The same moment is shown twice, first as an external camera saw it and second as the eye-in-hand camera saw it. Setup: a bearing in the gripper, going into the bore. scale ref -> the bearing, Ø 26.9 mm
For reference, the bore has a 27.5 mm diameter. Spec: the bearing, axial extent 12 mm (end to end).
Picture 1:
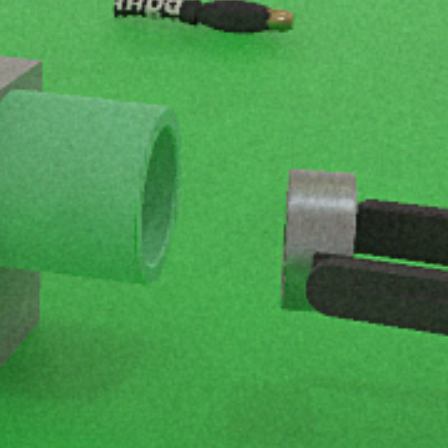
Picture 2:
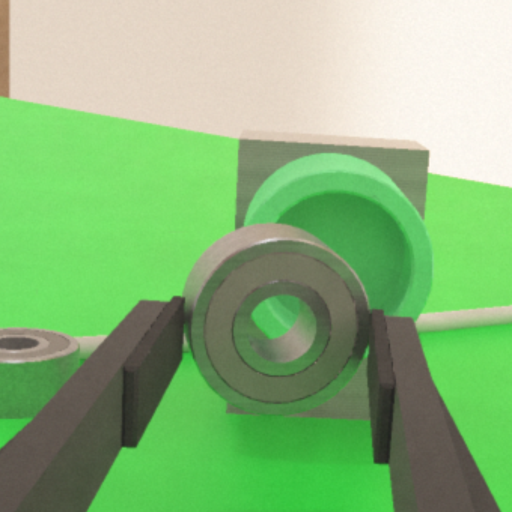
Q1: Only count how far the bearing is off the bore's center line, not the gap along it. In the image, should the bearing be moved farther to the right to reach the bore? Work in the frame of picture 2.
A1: Yes
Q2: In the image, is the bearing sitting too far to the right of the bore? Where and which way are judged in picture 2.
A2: No
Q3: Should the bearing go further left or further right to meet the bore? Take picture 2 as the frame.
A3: right
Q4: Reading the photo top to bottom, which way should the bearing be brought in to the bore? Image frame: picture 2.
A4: Toward the top
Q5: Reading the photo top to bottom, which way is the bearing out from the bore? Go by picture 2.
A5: Toward the bottom
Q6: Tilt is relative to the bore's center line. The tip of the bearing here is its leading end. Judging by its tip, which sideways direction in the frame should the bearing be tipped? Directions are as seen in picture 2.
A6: Right
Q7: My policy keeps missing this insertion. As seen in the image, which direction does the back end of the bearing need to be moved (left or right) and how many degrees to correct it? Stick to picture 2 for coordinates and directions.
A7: Left, 11 degrees
